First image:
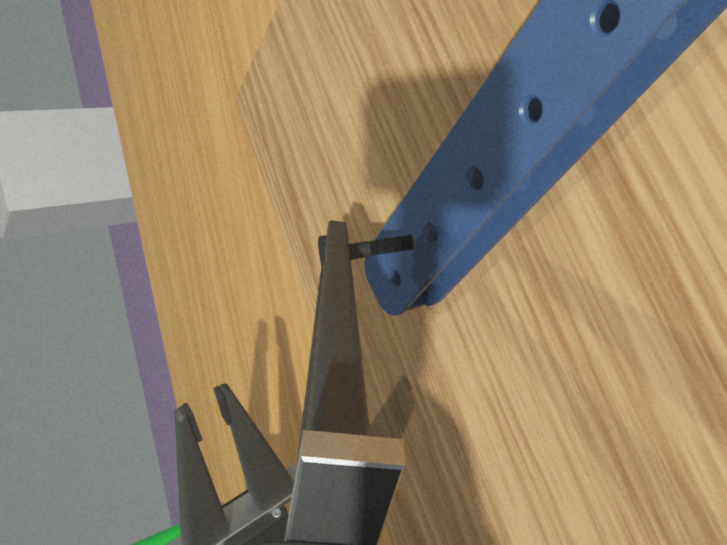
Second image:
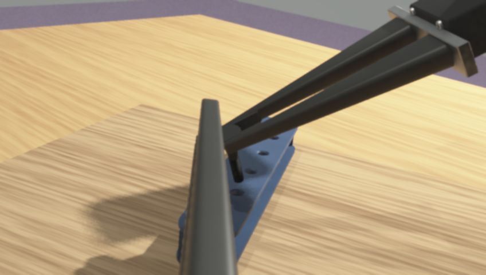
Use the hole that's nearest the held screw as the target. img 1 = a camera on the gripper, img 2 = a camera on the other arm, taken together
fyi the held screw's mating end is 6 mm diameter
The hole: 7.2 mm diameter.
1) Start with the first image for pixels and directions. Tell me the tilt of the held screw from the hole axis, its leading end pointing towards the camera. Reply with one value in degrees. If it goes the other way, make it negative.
+20

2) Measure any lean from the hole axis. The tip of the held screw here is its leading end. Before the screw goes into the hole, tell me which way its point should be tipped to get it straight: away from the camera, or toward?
Away

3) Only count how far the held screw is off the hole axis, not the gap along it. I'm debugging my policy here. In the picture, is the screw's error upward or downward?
Downward

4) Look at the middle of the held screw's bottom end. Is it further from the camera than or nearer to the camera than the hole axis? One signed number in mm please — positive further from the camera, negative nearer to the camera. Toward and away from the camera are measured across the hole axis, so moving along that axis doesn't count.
+0.7

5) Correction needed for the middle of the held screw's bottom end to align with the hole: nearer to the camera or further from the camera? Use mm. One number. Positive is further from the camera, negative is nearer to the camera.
-0.7
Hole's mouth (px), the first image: [430, 234]
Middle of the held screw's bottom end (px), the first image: [411, 242]
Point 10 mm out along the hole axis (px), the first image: [409, 239]
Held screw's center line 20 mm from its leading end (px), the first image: [359, 250]
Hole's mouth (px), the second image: [236, 192]
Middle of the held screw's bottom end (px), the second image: [239, 180]
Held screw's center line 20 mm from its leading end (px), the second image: [232, 152]
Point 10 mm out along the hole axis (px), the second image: [238, 176]
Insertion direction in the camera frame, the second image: [-0.09, 0.93, 0.36]
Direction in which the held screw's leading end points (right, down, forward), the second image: [0.18, 0.81, 0.56]
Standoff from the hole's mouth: 8.5 mm
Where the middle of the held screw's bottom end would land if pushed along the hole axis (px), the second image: [237, 193]
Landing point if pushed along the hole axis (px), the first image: [429, 238]
